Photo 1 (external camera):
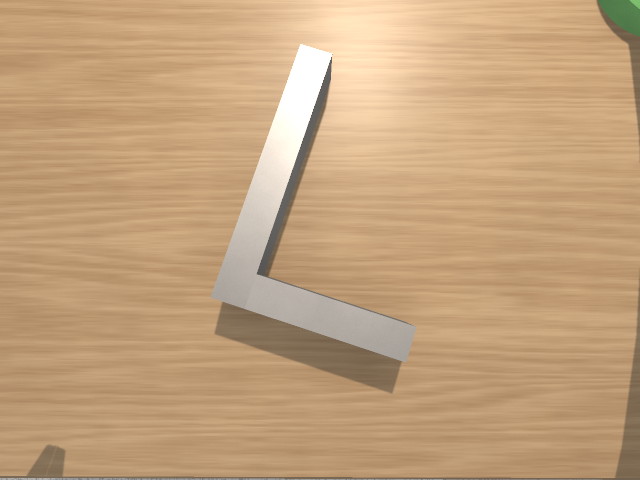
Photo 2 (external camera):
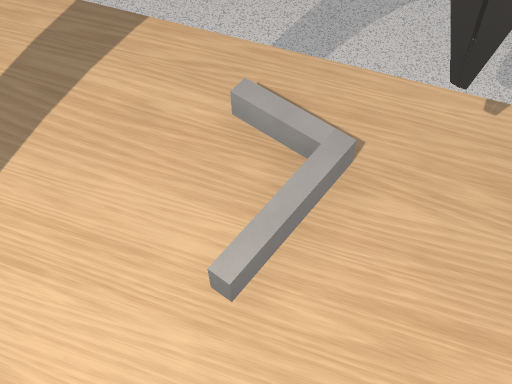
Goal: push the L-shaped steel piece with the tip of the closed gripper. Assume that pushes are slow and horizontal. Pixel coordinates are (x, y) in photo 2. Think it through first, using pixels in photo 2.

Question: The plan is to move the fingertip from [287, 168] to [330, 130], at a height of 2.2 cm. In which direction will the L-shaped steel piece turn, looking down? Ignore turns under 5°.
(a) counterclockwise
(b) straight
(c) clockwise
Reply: Center of mass: [284, 175]
The line of the push goes through the center of mass.
That leaves almost no lever to turn it.
Answer: b
